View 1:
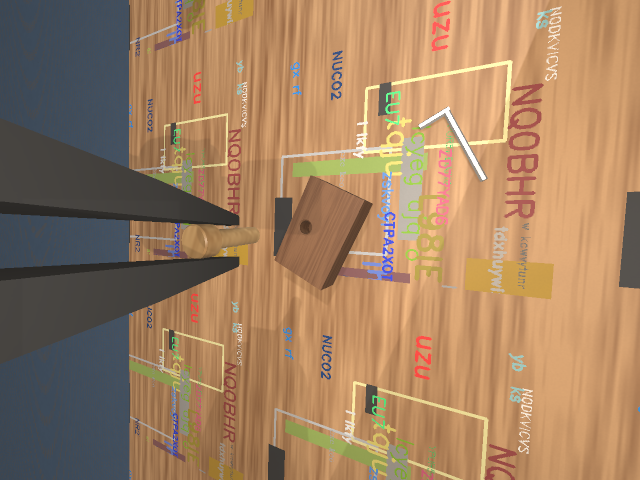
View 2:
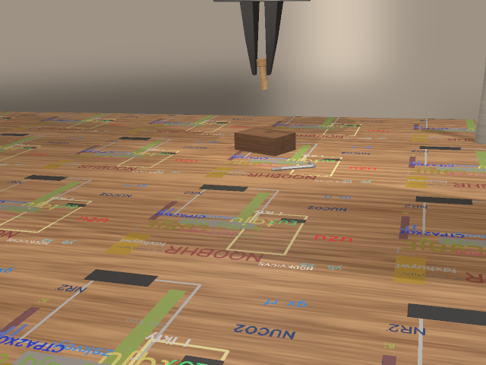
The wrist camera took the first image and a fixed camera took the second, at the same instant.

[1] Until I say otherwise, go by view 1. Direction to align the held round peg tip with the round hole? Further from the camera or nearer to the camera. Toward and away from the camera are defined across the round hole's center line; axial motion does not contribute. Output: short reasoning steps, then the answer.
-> View 1: leading end at [253, 235], round hole at [305, 227]
View 2: leading end at [264, 89], round hole at [268, 131]
Let g be the gap along the axis, d the offset away from view 1's camera, and s the offset downward in view 1
s ≈ 3.8 mm
In view 1 it looks 21.7 mm out along the axis: 0.47 g + 0.88 d - 0.02 s = 21.7
In view 2 it looks 42.3 mm out along the axis: 0.98 g + 0.19 d + 0.05 s = 42.3
Solving: g = 42.6 mm, d = 2.0 mm
=> nearer
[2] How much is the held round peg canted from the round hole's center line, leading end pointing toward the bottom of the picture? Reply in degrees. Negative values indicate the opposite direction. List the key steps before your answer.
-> Leading end at [253, 235]
30 mm back along its center line: [193, 242]
If it were straight, that would be at [193, 236]
The difference has a component of 5.9 px toward the bottom of the picture
At about 3.1 px/mm, that's 5.9 / 3.1 = 1.9 mm
Its tail end leans asin(1.9 / 30) = 4° that way, so its leading end points toward the top of the picture
=> -4
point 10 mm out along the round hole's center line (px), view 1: [296, 227]
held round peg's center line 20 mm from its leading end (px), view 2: [262, 69]
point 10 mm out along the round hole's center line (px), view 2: [268, 121]
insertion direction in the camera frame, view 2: [0.04, 0.96, 0.28]
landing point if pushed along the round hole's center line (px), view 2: [265, 130]
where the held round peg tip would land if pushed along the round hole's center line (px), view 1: [301, 234]
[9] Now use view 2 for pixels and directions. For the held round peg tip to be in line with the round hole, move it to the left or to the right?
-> right
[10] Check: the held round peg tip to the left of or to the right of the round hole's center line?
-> left
